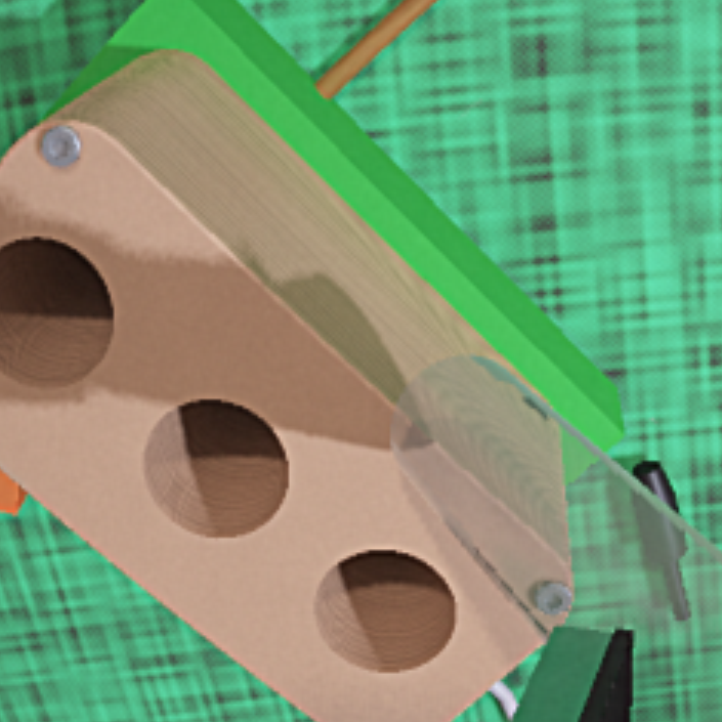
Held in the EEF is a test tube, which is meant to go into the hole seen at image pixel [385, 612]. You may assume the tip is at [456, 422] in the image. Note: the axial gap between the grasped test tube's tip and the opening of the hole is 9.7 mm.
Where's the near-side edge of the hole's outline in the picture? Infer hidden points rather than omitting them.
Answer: [390, 549]
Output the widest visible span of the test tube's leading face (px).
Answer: 131 px
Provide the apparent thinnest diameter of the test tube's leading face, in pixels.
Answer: 113 px
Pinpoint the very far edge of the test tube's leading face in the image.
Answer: [451, 483]
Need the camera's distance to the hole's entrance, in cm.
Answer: 20.7 cm
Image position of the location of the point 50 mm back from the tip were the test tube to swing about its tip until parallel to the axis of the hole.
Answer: [442, 632]
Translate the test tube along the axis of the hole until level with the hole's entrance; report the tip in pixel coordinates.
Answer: [459, 393]
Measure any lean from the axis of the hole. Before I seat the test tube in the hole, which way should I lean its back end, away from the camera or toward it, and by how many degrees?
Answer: Away from the camera, by 6 degrees.
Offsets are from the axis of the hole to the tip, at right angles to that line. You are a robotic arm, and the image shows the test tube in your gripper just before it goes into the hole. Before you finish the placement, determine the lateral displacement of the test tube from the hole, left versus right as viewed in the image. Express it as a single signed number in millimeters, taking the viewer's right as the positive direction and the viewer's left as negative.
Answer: +7.3 mm
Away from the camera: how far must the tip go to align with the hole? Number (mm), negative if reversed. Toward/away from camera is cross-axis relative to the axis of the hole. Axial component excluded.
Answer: 37.5
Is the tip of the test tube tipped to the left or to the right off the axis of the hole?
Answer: left
